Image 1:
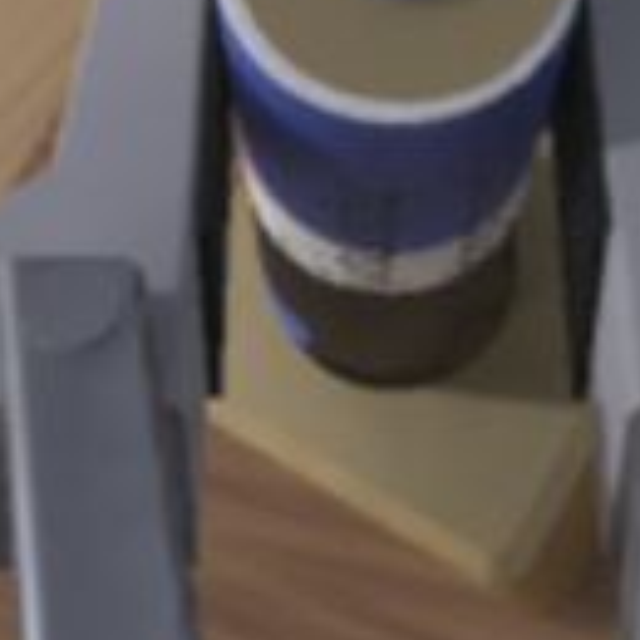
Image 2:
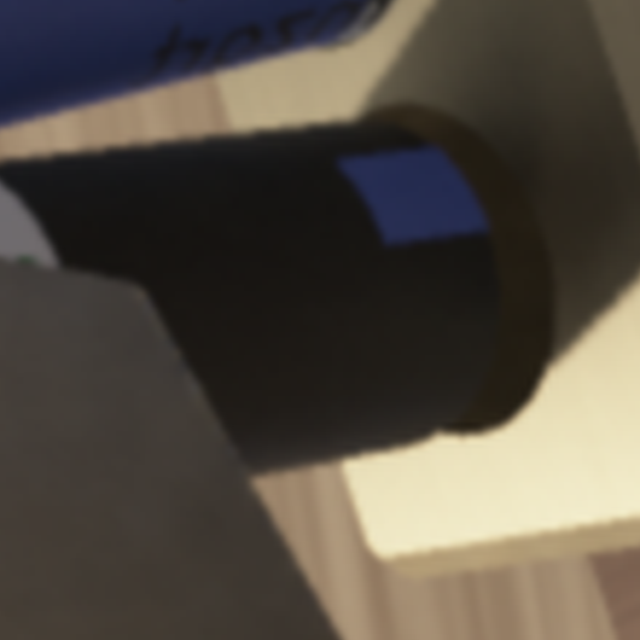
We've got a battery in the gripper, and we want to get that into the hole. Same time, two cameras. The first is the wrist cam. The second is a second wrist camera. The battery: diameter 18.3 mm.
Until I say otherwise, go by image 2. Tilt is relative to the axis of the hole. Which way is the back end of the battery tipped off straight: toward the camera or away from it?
The back end is tipped toward the camera.

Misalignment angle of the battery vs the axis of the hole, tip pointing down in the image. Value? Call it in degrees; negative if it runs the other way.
+6

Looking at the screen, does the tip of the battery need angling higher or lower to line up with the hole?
Higher

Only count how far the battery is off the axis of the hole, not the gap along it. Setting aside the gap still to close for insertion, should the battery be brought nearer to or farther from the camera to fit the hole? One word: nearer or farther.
nearer

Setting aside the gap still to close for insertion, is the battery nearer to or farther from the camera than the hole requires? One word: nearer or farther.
farther

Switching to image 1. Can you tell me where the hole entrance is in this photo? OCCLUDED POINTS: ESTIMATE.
(394,268)

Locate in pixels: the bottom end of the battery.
(381,253)

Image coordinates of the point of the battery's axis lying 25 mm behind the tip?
(386,163)

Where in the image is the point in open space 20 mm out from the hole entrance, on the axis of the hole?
(355,210)

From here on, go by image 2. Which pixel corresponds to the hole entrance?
(428,271)

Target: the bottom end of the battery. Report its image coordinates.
(374,284)

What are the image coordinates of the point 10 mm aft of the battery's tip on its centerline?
(233,305)

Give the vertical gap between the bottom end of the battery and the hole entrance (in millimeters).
3.0

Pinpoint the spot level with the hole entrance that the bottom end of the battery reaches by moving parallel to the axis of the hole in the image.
(418,271)

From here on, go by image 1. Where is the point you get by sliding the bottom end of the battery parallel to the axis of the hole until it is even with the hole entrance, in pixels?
(386,261)

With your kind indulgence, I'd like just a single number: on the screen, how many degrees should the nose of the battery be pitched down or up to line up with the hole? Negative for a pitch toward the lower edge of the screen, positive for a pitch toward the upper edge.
+2°

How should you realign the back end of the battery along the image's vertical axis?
Tilt it down
